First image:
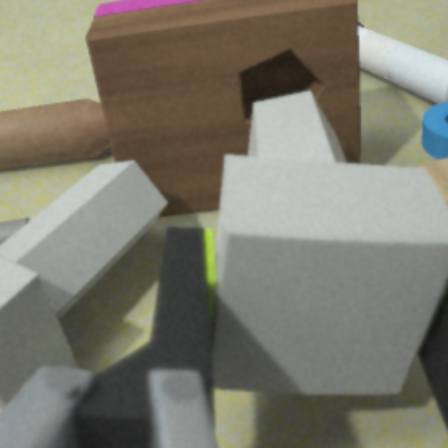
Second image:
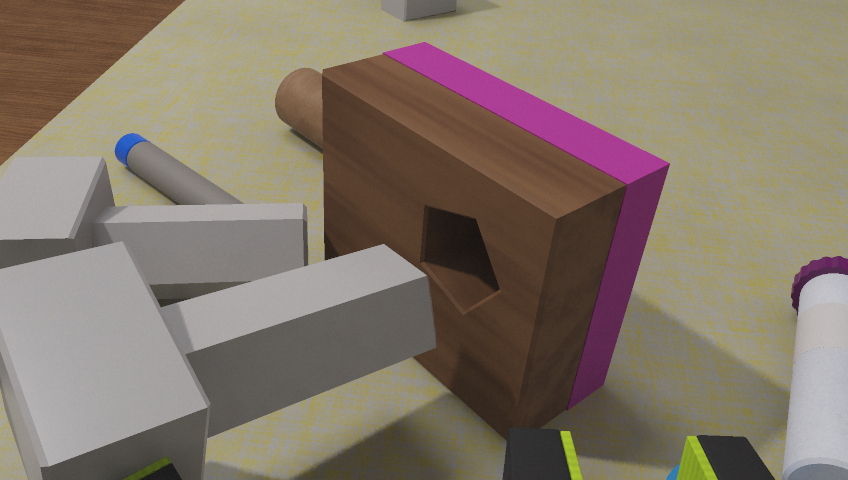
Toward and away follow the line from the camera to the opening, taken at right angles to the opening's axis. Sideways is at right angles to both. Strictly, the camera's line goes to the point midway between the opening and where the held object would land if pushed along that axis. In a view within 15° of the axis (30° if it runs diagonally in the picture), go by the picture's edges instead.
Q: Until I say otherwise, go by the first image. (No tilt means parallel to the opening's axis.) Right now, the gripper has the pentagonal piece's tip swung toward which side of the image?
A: Right
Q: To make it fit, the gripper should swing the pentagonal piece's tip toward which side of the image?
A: Left
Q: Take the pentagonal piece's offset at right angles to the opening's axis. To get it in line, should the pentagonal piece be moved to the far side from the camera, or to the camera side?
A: To the camera side, 5 mm.
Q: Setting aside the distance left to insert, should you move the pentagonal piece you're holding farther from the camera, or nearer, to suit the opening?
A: Nearer
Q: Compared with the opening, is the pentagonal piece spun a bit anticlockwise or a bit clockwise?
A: clockwise
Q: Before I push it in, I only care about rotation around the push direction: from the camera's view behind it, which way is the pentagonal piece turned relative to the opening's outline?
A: Clockwise
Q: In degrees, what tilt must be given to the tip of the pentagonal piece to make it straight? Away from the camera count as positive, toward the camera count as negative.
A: -6°
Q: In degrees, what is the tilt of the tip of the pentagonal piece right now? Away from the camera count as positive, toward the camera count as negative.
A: +6°
